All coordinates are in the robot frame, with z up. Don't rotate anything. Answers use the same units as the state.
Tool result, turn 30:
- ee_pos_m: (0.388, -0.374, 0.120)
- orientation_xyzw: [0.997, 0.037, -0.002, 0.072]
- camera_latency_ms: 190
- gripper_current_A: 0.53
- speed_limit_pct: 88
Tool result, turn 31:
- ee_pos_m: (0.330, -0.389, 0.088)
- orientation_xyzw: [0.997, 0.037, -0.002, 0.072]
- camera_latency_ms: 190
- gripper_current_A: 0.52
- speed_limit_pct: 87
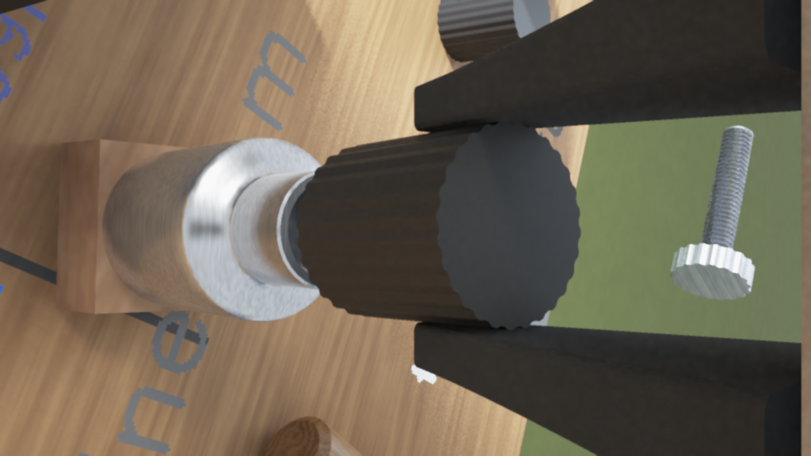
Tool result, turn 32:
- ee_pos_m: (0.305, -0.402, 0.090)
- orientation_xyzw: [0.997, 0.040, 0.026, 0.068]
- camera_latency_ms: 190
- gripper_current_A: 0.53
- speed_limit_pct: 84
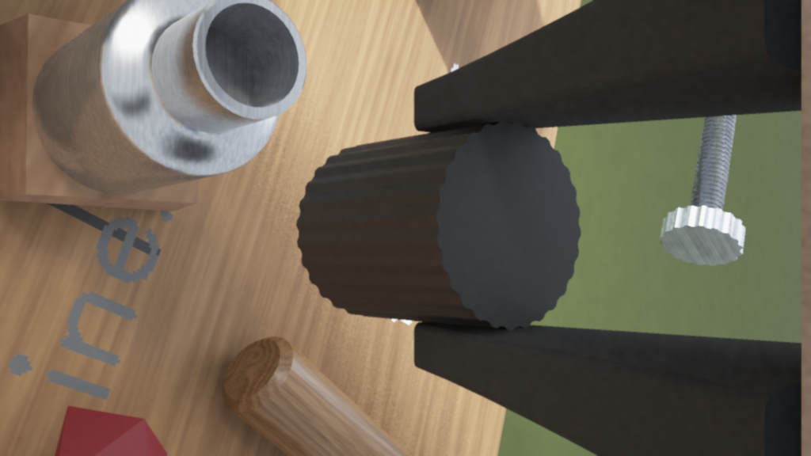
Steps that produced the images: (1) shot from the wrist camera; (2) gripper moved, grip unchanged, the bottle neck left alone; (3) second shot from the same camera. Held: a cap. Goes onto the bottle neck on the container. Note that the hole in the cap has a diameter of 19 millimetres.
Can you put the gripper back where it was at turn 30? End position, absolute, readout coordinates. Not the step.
(0.388, -0.374, 0.120)
